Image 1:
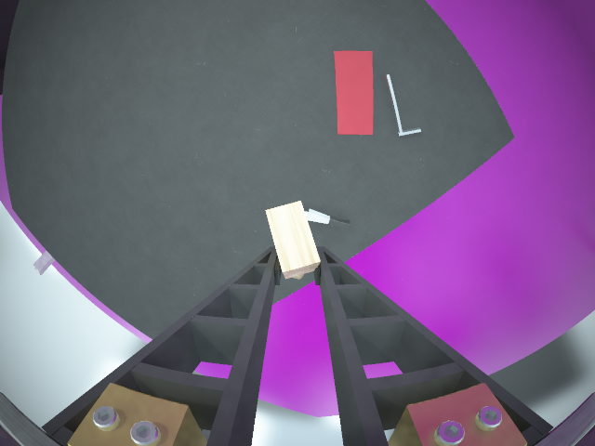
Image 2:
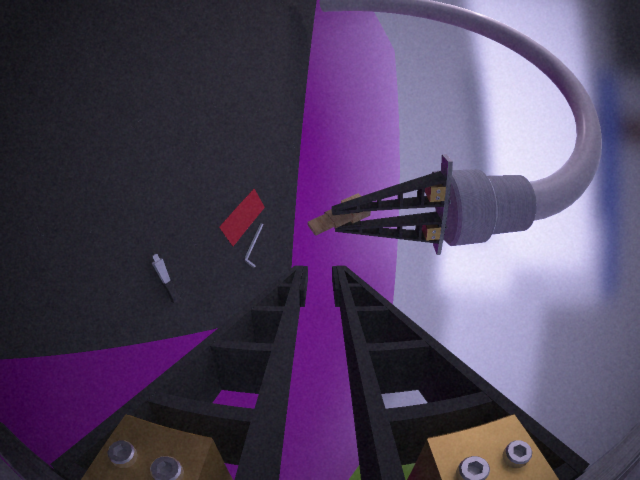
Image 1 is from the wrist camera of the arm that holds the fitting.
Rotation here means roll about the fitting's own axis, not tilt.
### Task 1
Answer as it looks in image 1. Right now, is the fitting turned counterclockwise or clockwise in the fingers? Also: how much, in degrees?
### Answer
counterclockwise, 16°

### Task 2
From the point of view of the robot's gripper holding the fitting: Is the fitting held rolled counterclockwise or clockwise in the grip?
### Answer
counterclockwise

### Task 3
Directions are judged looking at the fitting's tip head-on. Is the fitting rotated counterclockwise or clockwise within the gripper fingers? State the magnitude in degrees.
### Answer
clockwise, 16°
